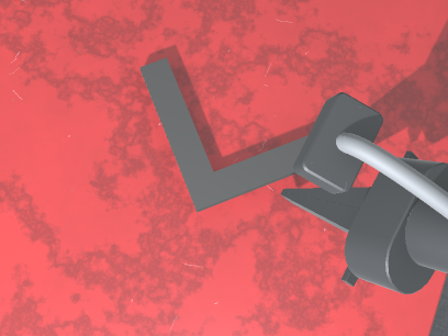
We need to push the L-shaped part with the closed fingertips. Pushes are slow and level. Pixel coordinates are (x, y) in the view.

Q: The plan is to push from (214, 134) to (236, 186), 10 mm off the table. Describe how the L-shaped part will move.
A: It slides along with almost no turn.

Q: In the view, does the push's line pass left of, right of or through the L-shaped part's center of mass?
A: Through it

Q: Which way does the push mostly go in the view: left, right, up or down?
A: down
